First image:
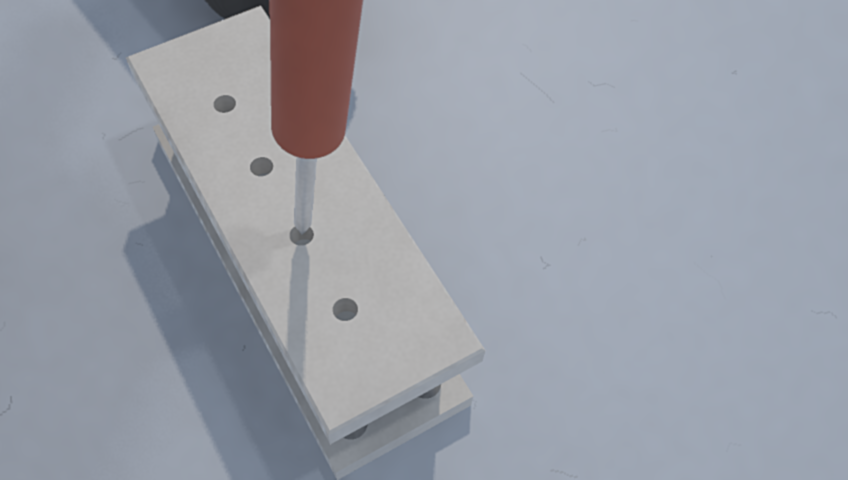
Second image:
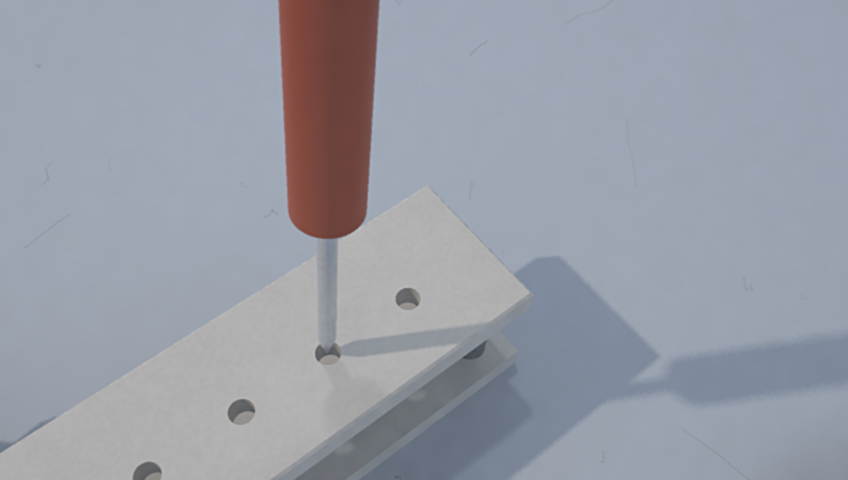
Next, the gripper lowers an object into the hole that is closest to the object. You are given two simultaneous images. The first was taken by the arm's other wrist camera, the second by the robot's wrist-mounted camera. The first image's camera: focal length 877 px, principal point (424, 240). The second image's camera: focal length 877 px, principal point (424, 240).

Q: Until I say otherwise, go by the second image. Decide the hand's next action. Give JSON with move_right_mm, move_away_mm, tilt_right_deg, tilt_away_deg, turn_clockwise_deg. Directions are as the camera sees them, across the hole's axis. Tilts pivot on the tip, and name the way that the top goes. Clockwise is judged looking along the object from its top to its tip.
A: {"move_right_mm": 0.2, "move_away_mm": -0.1, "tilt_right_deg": -5, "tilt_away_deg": -6, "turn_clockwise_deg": 0}
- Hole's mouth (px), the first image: (301, 234)
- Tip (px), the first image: (302, 233)
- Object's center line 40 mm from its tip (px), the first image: (311, 73)
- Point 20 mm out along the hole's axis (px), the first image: (288, 156)
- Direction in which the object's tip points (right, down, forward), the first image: [-0.15, 0.41, 0.90]
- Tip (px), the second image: (326, 352)
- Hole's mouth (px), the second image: (328, 353)
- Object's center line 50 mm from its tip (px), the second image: (328, 59)
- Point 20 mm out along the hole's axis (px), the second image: (316, 279)
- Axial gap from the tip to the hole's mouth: 0.2 mm
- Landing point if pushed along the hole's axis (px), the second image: (326, 352)
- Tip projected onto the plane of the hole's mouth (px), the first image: (302, 233)
